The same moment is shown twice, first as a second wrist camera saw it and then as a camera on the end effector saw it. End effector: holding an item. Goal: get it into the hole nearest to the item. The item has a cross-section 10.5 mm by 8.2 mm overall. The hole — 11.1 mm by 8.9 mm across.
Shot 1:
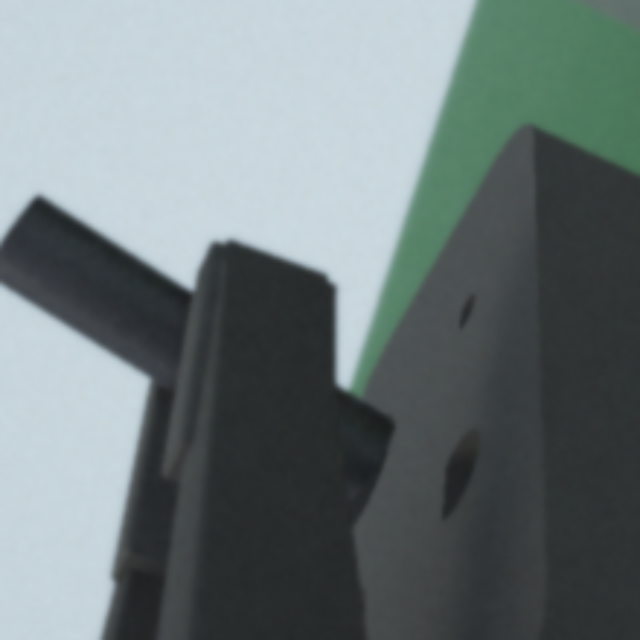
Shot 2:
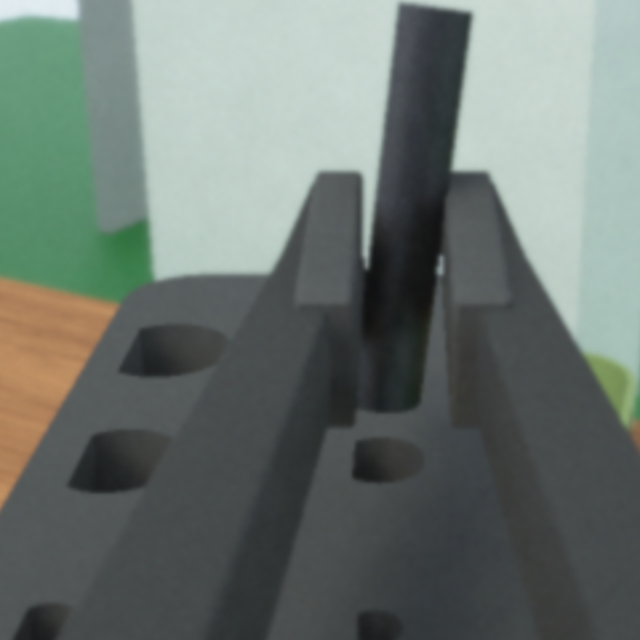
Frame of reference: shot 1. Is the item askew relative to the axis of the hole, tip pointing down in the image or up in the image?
Down

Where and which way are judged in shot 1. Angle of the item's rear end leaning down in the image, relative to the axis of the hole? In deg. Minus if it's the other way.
-9

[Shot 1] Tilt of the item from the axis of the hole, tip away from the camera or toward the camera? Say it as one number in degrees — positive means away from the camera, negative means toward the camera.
0

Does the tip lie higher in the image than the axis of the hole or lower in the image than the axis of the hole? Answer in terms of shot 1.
Lower

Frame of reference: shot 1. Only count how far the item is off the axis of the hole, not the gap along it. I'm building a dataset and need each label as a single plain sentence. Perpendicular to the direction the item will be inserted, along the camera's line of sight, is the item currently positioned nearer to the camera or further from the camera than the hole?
It is positioned nearer to the camera.
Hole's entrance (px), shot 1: (456, 474)
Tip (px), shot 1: (369, 460)
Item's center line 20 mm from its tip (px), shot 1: (213, 362)
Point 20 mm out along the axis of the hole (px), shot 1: (292, 405)
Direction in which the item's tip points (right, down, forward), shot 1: [0.83, 0.54, 0.11]
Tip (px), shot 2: (376, 396)
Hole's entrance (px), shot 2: (380, 459)
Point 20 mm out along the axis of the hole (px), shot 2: (379, 308)
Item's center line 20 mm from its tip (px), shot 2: (397, 230)
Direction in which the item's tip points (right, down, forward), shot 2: [-0.12, 0.96, 0.25]
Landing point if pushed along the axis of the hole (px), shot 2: (377, 473)
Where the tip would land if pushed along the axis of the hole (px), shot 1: (454, 496)
